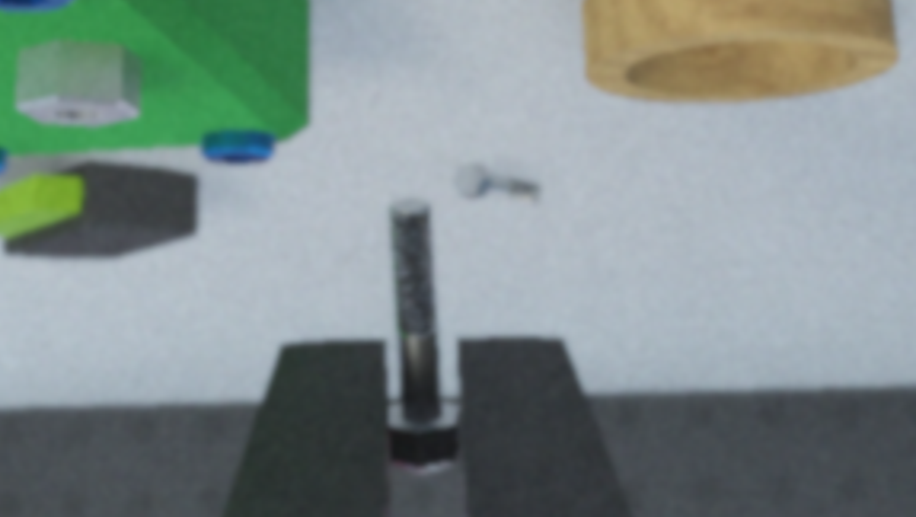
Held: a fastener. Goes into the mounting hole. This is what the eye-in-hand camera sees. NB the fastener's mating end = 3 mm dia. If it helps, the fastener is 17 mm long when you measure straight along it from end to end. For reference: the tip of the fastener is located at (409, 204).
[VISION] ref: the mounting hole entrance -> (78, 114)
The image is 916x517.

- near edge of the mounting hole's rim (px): (76, 109)
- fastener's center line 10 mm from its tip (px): (418, 349)
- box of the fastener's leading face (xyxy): [386, 197, 431, 211]
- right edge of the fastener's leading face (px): (431, 202)
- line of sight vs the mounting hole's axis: 78°
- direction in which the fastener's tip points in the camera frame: [-0.06, -0.99, -0.10]
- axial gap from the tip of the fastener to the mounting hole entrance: 8.0 mm
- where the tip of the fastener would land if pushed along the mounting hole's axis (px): (407, 86)
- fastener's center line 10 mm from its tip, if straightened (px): (412, 360)

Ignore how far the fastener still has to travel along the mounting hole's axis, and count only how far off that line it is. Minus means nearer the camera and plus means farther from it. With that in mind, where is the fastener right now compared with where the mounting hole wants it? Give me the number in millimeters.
-9.2 mm

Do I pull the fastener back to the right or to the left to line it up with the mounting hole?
left

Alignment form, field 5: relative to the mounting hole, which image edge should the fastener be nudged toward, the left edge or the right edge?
Left edge

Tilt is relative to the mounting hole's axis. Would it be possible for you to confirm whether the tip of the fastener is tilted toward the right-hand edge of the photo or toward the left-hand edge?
It is tilted toward the left-hand edge.

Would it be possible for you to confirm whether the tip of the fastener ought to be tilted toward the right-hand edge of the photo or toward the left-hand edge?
It ought to be tilted toward the right-hand edge.

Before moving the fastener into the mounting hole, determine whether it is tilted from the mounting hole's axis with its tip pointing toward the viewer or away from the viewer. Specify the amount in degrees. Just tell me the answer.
26° toward

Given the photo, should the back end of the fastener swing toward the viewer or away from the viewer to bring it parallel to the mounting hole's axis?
toward
